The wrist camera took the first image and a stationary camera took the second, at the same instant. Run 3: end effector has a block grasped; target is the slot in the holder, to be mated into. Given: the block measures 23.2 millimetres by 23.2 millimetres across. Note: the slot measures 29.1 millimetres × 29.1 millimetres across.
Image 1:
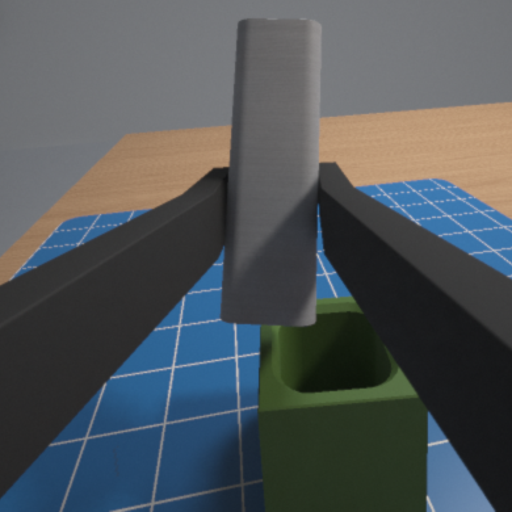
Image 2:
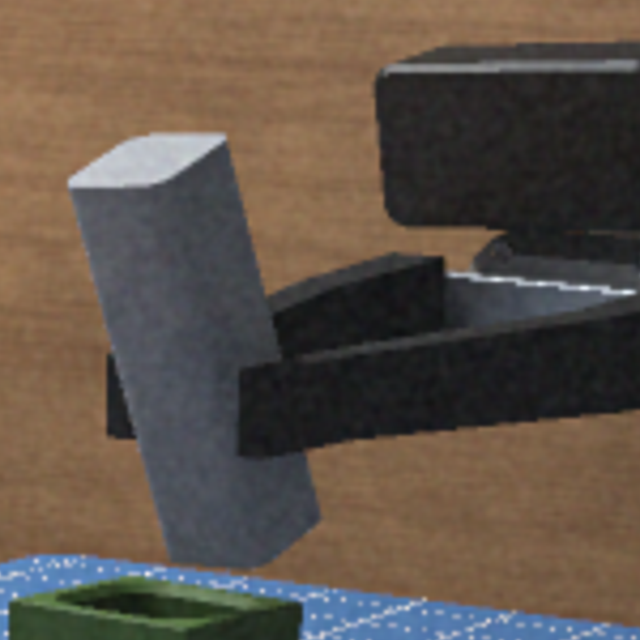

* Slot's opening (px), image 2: (156, 600)
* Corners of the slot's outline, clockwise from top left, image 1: (277, 311), (370, 304), (399, 378), (279, 389)
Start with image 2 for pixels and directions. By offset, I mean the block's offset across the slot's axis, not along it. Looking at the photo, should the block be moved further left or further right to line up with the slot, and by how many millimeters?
Further left, 15.7 mm
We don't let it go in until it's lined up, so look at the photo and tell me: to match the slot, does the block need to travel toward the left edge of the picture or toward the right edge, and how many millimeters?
Toward the left edge, 15.7 mm
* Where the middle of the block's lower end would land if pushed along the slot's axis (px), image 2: (241, 609)
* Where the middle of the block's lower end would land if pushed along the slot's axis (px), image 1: (273, 357)
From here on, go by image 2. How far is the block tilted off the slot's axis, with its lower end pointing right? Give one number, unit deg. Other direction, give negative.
+16
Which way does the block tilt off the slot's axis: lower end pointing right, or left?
Right
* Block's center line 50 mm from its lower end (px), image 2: (180, 292)
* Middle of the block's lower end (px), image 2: (245, 538)
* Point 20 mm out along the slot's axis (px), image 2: (161, 495)
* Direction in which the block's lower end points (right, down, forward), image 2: [0.30, 0.87, 0.39]
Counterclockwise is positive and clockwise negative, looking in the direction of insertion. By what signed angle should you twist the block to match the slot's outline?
+4°
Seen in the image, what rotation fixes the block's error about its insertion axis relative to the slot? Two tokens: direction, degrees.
anticlockwise 4
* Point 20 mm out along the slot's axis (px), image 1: (328, 275)
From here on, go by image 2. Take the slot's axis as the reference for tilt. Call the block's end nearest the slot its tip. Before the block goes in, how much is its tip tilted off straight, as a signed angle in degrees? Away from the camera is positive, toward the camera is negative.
+15°
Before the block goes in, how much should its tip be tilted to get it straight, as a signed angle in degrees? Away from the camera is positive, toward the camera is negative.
-15°
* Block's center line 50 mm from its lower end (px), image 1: (277, 121)
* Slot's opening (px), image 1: (331, 341)
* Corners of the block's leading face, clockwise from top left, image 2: (159, 563), (230, 506), (331, 513), (259, 571)
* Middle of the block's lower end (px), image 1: (269, 311)
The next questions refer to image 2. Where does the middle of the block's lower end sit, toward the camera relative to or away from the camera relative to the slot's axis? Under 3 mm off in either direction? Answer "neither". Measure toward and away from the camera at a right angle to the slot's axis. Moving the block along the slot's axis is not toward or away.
Toward
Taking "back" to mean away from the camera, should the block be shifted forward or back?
back
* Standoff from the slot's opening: 13.4 mm
